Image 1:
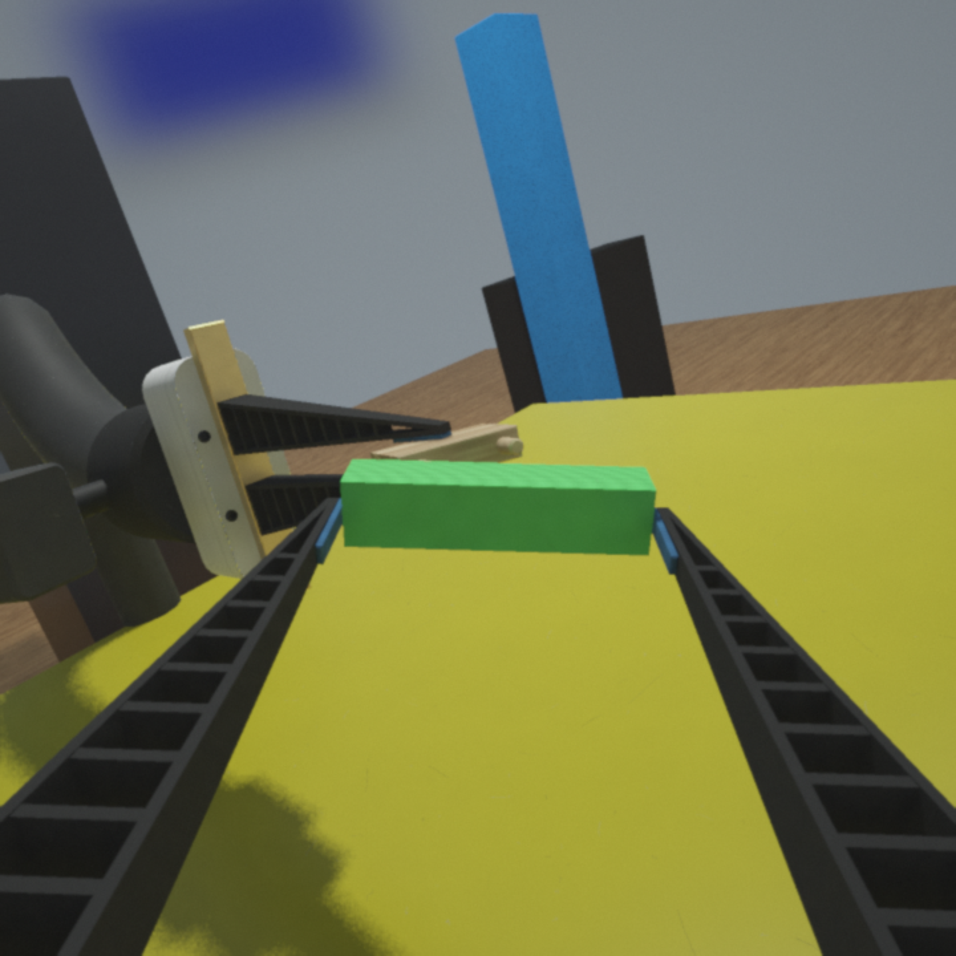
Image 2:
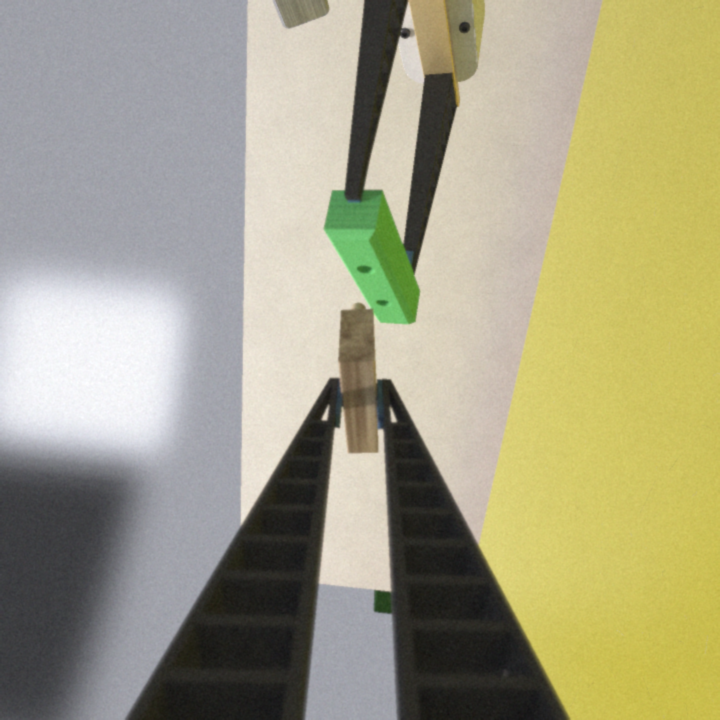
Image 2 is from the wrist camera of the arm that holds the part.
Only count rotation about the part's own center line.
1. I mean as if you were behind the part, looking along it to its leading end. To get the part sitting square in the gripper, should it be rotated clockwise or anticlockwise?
clockwise
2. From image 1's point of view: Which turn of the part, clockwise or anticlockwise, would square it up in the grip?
anticlockwise
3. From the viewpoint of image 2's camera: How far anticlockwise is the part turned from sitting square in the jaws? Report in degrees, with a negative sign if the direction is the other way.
+4
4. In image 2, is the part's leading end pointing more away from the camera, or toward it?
away
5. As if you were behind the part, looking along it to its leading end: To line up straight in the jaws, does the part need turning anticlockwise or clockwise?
clockwise
